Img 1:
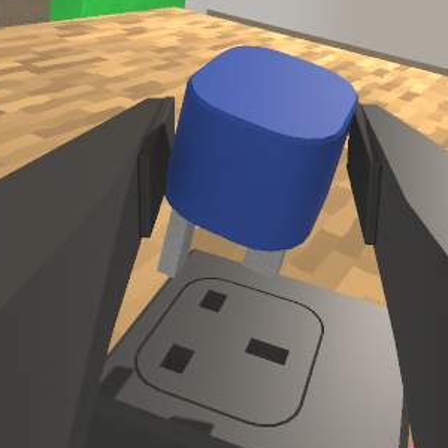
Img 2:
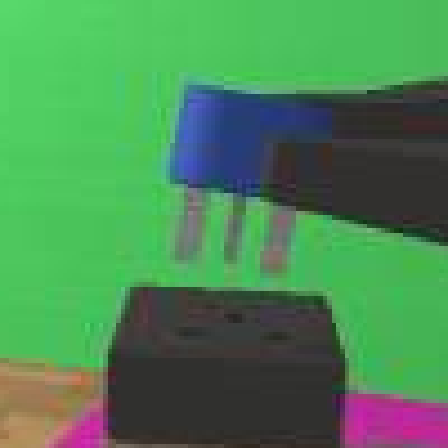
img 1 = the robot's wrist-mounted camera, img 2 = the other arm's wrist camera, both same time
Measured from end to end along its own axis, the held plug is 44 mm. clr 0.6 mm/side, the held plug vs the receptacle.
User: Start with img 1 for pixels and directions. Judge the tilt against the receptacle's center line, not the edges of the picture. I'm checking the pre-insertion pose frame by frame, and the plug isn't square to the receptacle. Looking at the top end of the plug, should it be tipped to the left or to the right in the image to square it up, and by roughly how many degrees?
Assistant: To the left, about 5.8°
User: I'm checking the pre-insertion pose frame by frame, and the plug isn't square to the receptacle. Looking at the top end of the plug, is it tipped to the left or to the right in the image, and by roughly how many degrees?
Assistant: To the right, about 5.8°
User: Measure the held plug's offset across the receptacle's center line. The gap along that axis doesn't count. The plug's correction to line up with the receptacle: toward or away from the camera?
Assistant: Toward
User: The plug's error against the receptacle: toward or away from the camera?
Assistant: Away
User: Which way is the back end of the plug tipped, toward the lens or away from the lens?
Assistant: Toward the lens
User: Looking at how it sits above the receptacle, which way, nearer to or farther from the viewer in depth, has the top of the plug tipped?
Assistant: Toward the viewer
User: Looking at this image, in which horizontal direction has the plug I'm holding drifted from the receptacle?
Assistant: To the left.
